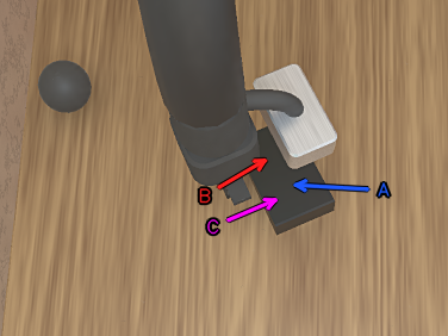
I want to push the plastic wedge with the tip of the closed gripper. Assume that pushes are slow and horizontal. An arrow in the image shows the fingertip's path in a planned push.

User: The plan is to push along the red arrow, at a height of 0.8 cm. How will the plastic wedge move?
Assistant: It slides, and turns clockwise by about 20° (seen from above).
